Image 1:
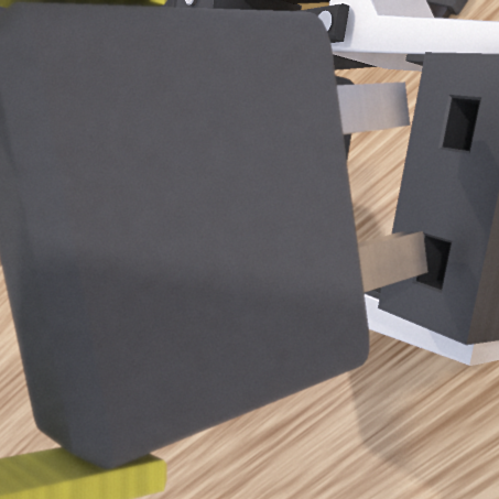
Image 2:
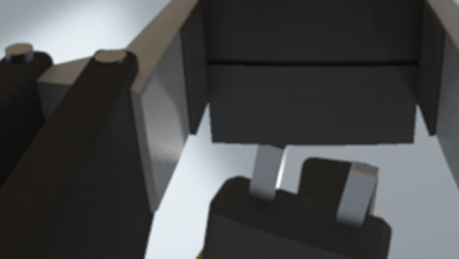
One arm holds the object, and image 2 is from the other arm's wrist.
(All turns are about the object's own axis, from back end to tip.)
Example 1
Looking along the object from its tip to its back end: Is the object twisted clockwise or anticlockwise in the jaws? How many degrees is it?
1° anticlockwise
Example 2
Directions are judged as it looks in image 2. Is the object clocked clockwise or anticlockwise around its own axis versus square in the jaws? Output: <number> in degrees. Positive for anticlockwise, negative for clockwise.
+1
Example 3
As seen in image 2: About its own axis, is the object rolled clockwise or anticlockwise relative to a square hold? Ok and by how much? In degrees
1° anticlockwise
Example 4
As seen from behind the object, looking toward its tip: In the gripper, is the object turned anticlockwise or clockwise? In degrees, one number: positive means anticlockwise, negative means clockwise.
-1
